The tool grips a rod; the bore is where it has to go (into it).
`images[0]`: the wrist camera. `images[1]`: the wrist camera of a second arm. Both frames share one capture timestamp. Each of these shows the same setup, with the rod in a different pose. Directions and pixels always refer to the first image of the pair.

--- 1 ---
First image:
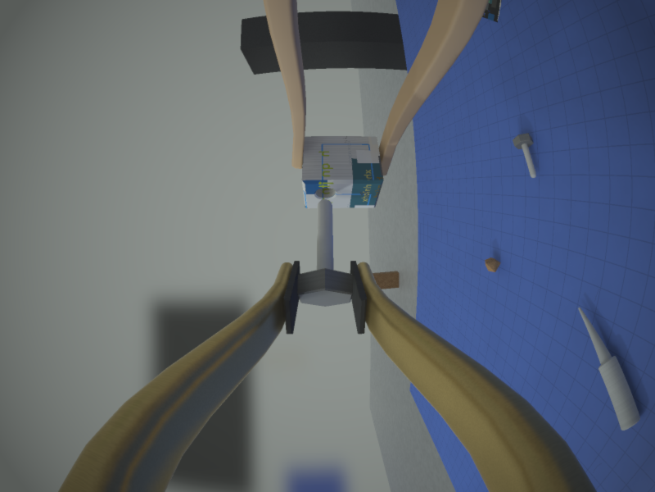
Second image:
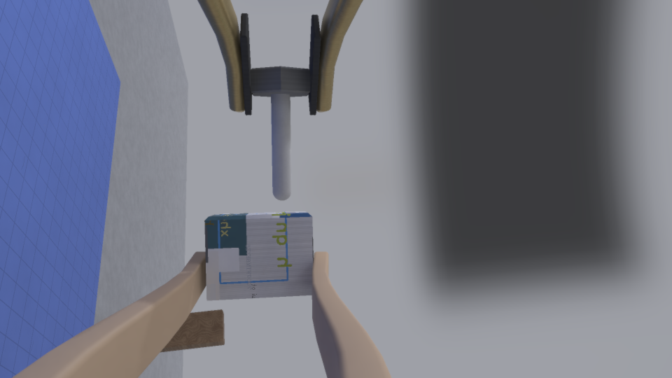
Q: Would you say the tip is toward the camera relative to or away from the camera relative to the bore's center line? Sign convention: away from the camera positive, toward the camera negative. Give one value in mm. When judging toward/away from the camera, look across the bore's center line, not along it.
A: -1

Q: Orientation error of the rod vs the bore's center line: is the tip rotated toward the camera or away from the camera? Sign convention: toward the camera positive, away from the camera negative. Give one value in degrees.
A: -5

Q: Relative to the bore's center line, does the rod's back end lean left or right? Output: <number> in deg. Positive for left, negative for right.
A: +1

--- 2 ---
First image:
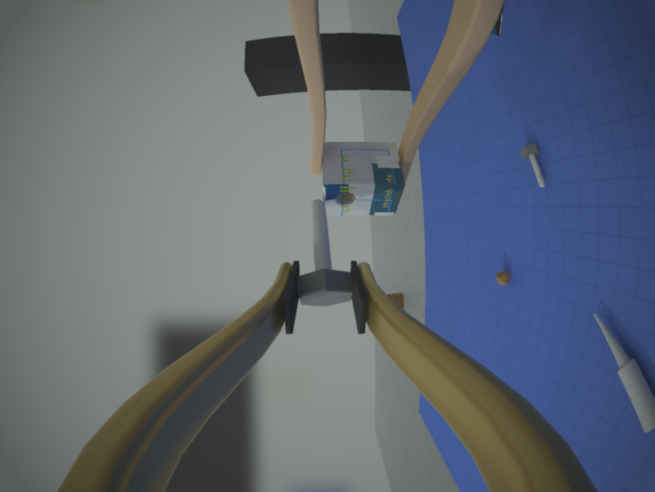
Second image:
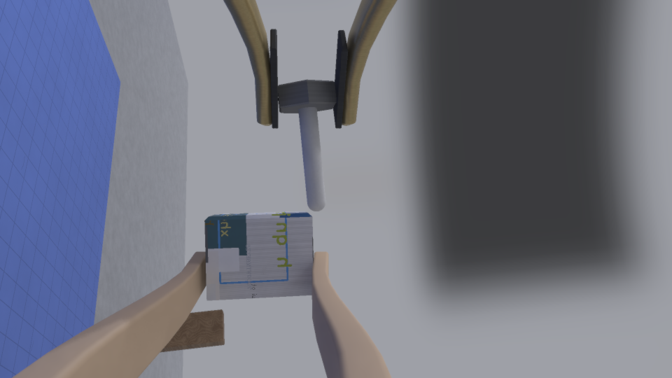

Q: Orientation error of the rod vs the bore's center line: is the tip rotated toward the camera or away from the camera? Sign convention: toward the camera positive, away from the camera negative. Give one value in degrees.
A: 0

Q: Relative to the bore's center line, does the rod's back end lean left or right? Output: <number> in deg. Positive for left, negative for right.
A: -4

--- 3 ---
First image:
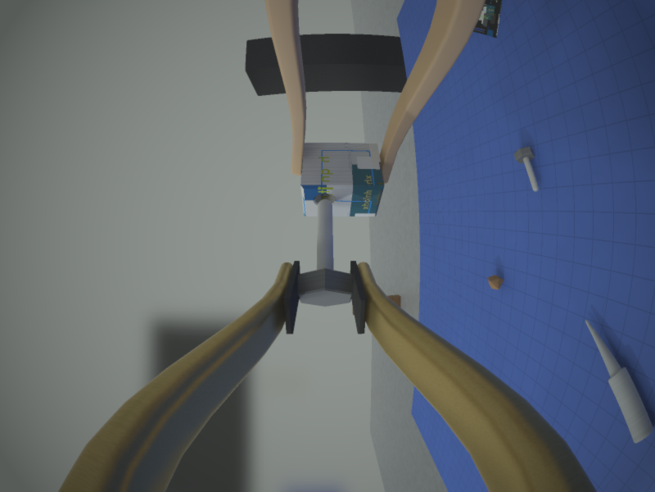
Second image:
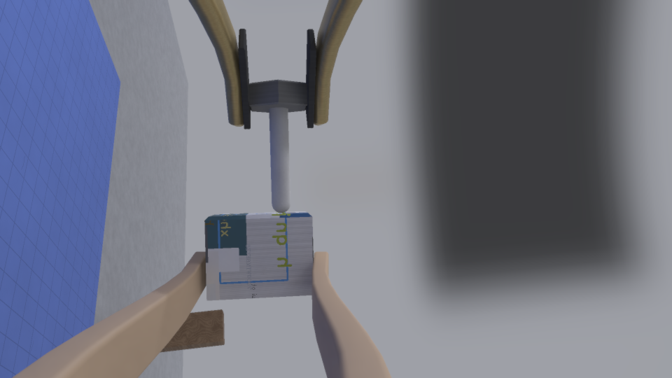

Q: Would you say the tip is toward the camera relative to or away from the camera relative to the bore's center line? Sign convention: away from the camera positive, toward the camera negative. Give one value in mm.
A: 0

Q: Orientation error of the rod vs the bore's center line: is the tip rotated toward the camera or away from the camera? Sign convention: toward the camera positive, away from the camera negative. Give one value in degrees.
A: 0

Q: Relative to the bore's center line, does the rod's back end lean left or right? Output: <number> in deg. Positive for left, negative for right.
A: 0

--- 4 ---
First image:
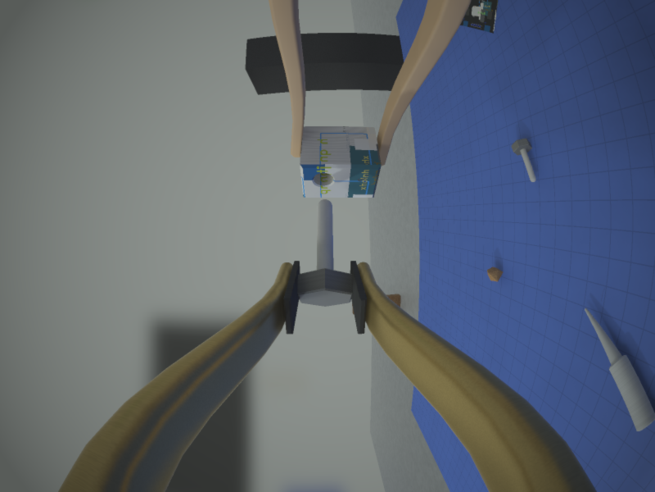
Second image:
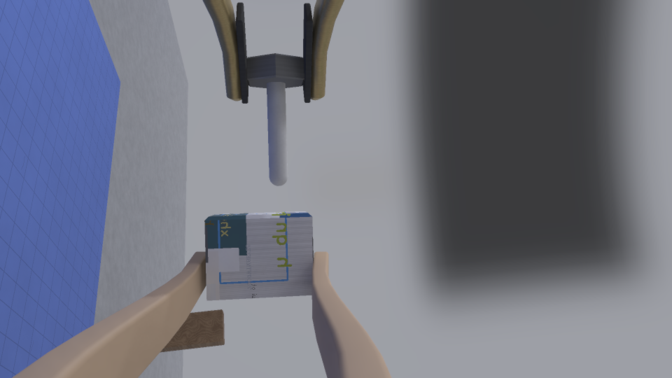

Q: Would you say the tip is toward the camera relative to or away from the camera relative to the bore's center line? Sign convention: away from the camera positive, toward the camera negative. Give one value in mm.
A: +2

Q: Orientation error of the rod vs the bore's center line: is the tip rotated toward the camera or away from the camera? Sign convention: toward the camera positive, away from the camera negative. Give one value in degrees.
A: 0

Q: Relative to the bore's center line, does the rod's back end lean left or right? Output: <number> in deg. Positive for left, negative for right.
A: 0
